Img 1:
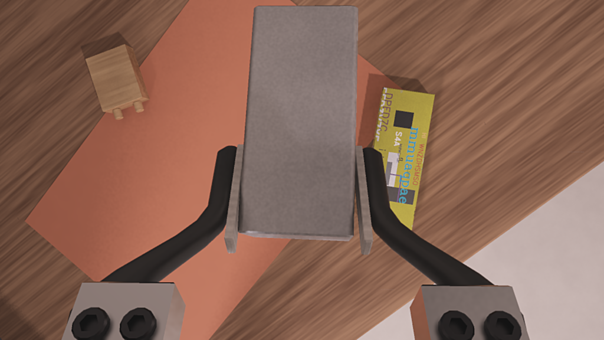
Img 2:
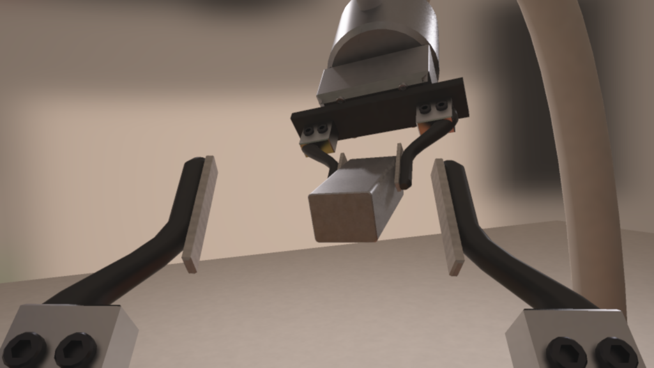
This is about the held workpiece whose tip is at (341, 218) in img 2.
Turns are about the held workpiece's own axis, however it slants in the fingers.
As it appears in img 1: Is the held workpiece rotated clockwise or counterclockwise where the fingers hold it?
Counterclockwise
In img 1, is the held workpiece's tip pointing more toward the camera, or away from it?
Away
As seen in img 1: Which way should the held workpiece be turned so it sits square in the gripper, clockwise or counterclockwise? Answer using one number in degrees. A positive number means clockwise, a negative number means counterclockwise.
5
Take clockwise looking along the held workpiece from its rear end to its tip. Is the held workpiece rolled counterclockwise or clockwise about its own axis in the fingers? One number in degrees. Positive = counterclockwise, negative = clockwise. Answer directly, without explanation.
5
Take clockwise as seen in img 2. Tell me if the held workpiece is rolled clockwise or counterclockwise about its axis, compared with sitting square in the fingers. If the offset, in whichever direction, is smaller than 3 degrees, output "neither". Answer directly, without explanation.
Clockwise
